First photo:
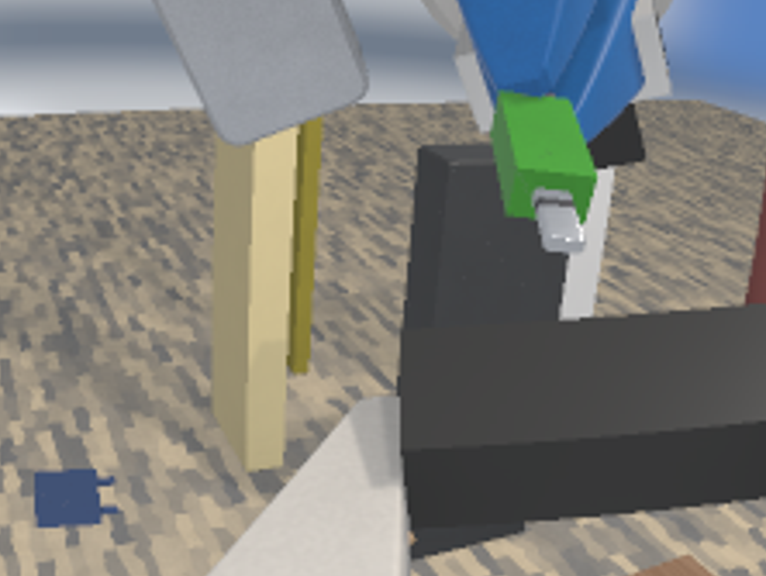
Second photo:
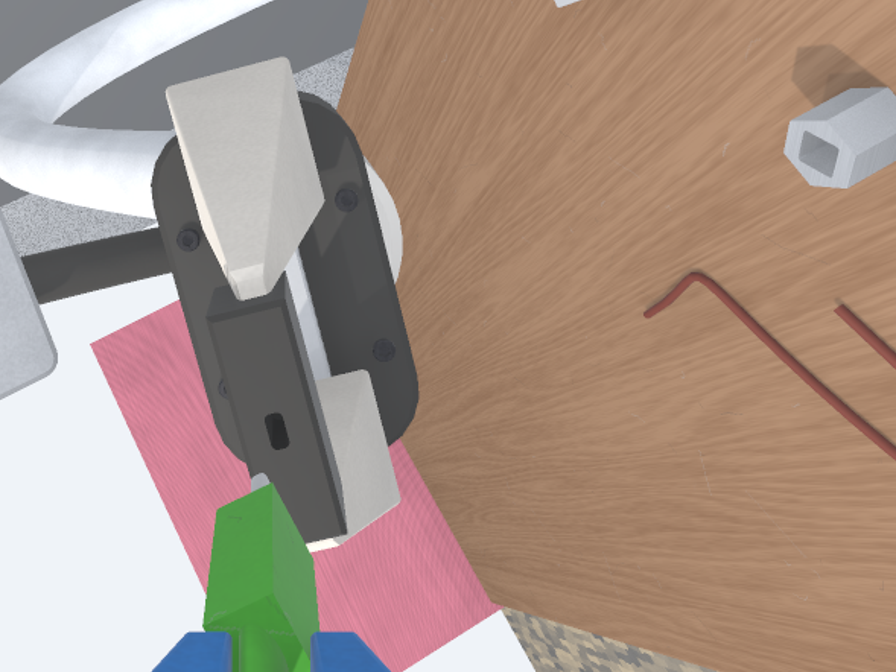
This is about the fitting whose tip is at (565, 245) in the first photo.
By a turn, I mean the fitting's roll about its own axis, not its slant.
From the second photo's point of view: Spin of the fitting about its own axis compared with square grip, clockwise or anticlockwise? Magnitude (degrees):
27 deg anticlockwise
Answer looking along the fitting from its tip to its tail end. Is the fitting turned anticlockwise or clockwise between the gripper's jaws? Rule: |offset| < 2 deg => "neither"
Clockwise
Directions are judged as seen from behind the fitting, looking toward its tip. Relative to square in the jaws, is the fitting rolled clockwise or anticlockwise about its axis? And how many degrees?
27 deg anticlockwise
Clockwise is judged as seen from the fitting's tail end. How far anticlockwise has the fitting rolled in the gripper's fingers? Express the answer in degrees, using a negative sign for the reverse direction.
27
